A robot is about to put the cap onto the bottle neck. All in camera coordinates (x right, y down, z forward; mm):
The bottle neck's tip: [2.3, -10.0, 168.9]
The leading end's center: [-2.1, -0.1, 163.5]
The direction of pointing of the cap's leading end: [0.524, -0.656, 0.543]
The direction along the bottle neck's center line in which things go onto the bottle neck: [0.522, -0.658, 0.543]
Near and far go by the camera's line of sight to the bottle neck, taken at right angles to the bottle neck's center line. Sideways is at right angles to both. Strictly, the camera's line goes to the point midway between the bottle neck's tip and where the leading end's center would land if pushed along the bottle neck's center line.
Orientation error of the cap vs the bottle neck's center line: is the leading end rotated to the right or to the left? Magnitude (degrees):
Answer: right, 0.2 degrees
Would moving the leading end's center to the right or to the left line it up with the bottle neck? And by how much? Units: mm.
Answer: left, 2.7 mm
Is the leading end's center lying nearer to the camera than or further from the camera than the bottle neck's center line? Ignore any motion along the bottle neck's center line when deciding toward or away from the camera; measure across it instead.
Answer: further
